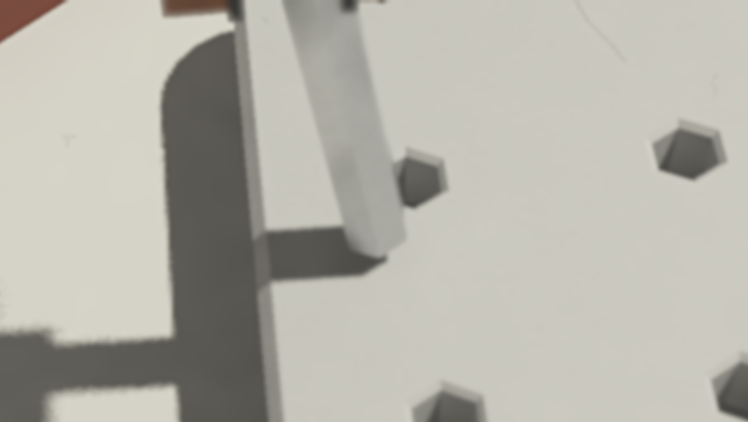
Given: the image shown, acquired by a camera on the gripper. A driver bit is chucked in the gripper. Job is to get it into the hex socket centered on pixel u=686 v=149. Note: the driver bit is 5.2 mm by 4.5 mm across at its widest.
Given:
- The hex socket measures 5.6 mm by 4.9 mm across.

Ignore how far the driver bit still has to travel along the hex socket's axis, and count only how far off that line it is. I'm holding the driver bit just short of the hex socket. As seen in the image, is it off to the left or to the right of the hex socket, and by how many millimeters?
To the left, 22.7 mm
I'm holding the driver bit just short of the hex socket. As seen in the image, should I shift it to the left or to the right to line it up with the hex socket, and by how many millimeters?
To the right, 22.7 mm
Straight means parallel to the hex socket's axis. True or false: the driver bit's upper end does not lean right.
true
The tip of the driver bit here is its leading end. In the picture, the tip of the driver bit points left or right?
right
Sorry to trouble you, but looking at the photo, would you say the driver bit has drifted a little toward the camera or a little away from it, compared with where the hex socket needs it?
toward
